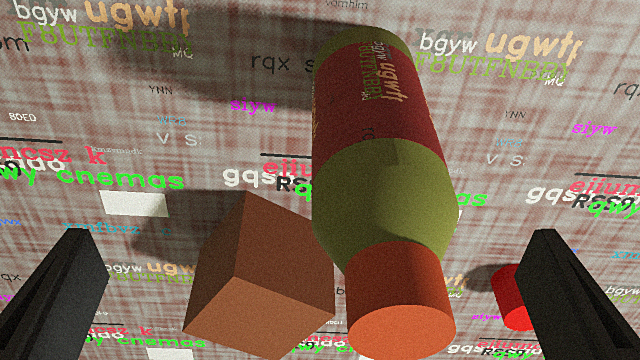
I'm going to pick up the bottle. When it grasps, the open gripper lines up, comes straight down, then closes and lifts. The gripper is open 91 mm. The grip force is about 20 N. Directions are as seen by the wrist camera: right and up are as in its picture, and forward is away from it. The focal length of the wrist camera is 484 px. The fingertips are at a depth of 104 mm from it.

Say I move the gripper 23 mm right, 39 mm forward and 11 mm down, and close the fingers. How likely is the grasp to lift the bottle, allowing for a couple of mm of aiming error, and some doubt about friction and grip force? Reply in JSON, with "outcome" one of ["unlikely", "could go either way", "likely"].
{"outcome": "likely"}

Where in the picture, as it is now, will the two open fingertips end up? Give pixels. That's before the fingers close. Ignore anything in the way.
(238, 268) and (544, 268)

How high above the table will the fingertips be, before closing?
112 mm
